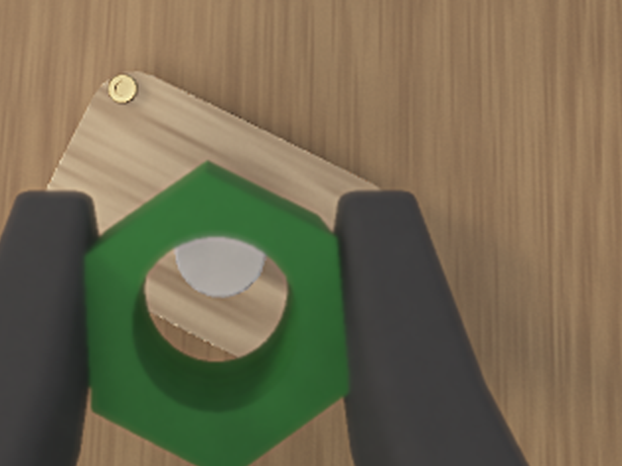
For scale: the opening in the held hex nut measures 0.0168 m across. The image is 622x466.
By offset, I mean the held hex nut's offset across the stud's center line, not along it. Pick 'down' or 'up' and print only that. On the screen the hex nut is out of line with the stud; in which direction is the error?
up
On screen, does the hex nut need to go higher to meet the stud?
No
